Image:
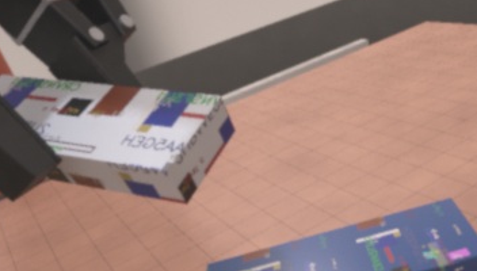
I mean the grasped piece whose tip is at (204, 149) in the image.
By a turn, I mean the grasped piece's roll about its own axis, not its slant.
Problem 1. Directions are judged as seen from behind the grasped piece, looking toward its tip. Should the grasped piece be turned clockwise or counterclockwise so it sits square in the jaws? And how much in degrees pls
16° counterclockwise
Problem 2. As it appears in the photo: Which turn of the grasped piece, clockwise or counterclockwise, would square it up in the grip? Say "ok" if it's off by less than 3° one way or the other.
Clockwise
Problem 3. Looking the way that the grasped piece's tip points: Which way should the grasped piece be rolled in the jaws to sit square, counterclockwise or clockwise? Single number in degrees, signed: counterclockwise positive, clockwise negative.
16
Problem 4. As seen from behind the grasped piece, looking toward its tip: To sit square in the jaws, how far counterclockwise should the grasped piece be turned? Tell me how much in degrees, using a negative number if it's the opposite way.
16
